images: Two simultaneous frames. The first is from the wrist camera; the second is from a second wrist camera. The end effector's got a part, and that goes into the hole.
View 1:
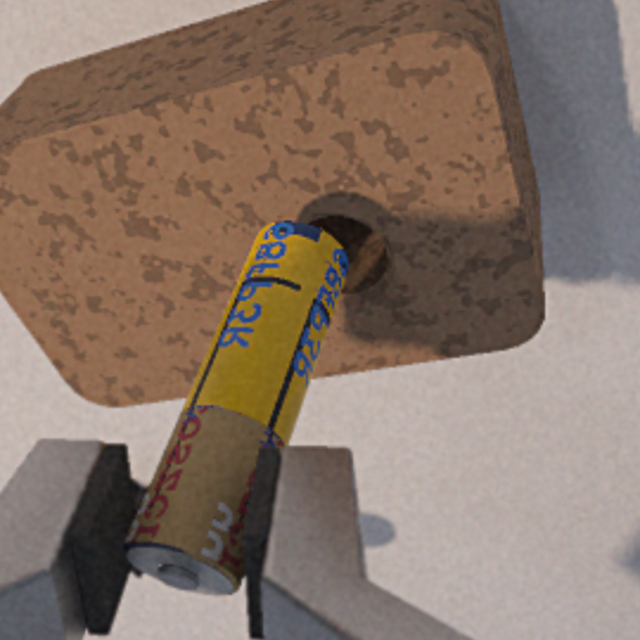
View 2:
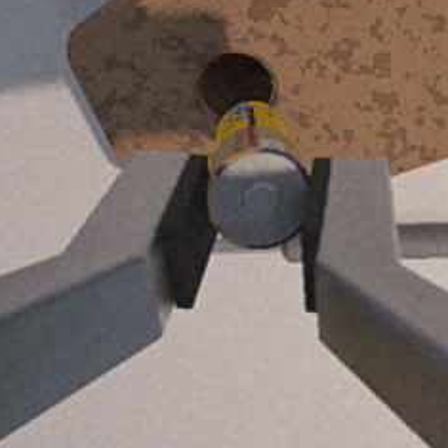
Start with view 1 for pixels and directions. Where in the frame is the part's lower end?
(302, 253)

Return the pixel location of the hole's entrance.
(338, 261)

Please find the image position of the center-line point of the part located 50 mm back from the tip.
(179, 572)

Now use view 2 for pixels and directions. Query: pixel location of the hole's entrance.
(235, 88)

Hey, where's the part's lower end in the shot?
(252, 135)

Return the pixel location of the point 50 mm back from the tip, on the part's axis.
(261, 199)

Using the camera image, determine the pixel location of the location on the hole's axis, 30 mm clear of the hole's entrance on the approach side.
(215, 146)

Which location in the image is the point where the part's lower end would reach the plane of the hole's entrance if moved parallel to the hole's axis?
(256, 119)

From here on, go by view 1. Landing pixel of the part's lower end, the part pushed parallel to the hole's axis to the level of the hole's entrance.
(312, 221)

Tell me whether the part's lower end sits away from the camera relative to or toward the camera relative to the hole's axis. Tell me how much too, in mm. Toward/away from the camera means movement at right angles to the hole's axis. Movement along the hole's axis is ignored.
toward, 6.0 mm

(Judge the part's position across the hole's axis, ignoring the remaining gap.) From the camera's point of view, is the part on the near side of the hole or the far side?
The near side.

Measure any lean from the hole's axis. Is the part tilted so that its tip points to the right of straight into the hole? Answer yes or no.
yes

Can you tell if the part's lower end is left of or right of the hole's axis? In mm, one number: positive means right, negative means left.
-5.6

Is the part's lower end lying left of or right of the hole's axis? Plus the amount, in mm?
left, 5.6 mm

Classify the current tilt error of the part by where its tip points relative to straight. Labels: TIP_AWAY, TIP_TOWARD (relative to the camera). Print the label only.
TIP_TOWARD

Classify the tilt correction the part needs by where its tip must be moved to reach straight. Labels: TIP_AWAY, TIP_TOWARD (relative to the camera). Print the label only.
TIP_AWAY

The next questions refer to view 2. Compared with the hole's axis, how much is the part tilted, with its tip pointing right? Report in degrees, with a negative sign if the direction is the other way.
-3
